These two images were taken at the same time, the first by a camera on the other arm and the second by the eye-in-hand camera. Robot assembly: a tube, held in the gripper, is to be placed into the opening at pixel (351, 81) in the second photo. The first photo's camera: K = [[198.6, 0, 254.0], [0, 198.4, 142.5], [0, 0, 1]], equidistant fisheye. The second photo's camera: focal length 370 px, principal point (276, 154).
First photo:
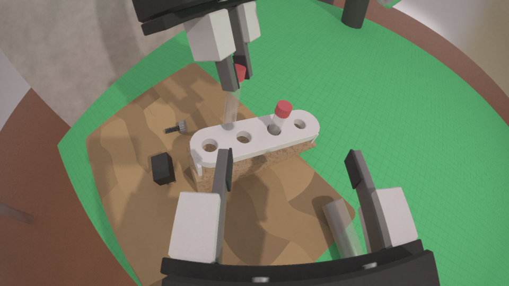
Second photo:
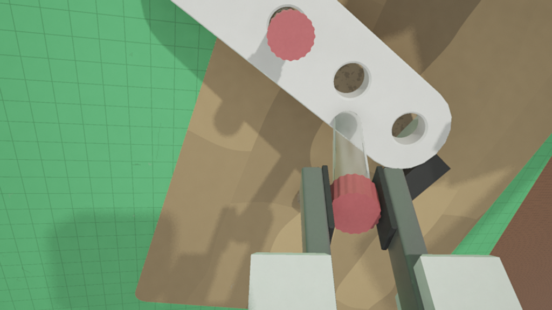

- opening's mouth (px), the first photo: (244, 136)
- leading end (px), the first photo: (228, 126)
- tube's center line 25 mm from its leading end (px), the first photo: (232, 100)
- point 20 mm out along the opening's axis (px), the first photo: (248, 119)
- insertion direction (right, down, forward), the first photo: [-0.21, 0.57, 0.80]
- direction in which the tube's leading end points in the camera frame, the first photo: [-0.18, 0.70, 0.69]
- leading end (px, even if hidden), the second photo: (347, 122)
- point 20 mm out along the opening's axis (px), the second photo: (364, 96)
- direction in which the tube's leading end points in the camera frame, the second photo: [0.13, -0.49, 0.86]
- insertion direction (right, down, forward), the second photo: [0.00, -0.40, 0.92]
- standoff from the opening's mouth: 1 mm
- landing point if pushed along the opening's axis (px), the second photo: (346, 121)
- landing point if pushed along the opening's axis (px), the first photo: (228, 127)

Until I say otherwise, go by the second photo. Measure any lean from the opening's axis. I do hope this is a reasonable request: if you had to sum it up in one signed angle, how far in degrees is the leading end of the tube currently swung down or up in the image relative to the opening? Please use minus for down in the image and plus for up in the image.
+6.1°

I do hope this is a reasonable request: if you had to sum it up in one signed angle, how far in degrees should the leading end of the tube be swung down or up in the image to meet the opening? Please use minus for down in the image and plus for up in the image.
-6.1°

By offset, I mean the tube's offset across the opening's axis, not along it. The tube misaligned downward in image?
Yes

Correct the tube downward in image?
No

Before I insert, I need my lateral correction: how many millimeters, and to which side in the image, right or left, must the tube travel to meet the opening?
1 mm, right

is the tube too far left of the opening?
yes

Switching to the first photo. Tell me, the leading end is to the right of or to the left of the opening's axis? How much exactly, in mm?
13 mm left

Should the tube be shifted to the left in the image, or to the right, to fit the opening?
It should be shifted to the right.
